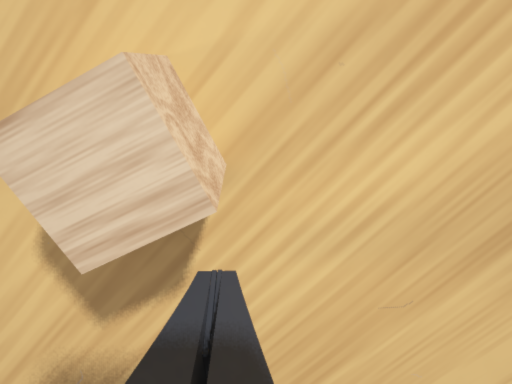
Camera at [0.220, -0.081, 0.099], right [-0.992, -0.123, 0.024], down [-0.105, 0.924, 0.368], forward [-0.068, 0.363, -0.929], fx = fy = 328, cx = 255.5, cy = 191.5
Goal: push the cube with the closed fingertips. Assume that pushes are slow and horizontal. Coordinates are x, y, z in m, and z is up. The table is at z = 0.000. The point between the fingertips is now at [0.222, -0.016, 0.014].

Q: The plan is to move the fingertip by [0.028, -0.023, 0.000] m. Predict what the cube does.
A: It slides, and turns clockwise by about 25° (seen from above).

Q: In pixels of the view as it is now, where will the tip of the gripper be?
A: [126, 208]

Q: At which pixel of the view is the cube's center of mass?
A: [128, 154]
